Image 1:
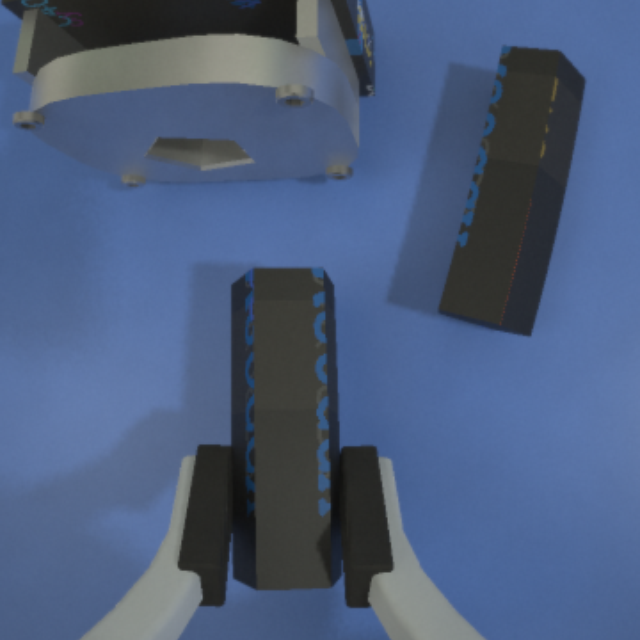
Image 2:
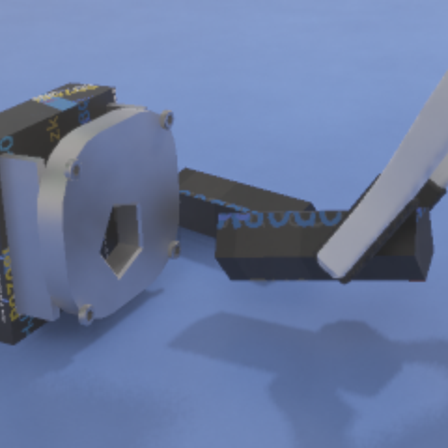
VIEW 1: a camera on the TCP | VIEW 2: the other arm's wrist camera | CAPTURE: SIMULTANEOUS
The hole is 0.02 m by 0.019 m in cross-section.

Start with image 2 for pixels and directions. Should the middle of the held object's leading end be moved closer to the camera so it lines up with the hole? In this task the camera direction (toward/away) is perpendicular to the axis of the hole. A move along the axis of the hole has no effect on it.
yes
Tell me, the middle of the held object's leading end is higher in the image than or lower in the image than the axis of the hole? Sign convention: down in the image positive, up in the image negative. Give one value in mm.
-3.4
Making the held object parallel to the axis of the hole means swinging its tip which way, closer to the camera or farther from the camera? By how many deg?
farther, 1°
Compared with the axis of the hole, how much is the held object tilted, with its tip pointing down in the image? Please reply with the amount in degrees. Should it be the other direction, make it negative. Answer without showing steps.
10
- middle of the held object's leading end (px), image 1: (284, 280)
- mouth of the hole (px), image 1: (197, 154)
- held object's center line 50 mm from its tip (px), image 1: (289, 565)
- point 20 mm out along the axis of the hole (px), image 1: (191, 260)
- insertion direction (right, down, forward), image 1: [0.04, -0.99, 0.16]
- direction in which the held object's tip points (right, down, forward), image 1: [-0.02, -0.95, 0.32]
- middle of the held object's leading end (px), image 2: (229, 243)
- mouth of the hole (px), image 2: (123, 237)
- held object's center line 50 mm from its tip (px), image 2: (413, 240)
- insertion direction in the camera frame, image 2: [-0.86, -0.14, 0.49]
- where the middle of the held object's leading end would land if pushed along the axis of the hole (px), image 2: (156, 230)
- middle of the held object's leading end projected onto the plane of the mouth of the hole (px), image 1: (288, 157)
